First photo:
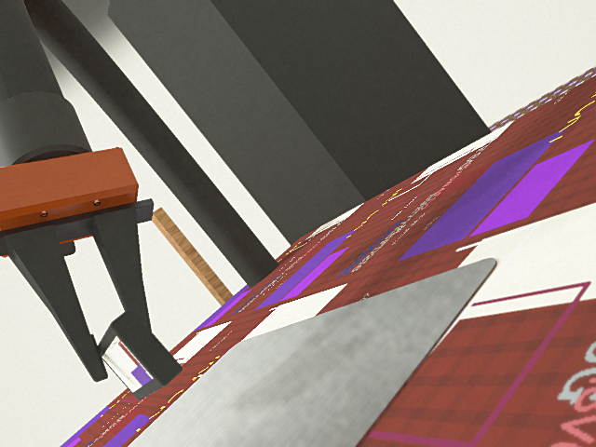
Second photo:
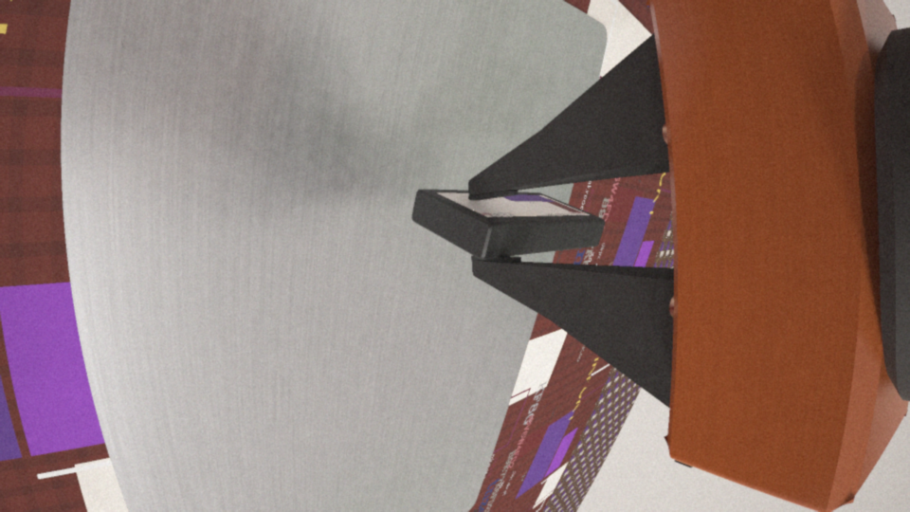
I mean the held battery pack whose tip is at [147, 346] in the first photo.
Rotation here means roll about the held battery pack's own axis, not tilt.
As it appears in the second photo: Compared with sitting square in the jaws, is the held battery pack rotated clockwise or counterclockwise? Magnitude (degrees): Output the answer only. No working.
Clockwise, 22°
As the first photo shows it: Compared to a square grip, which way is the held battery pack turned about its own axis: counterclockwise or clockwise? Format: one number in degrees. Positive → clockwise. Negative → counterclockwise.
-22
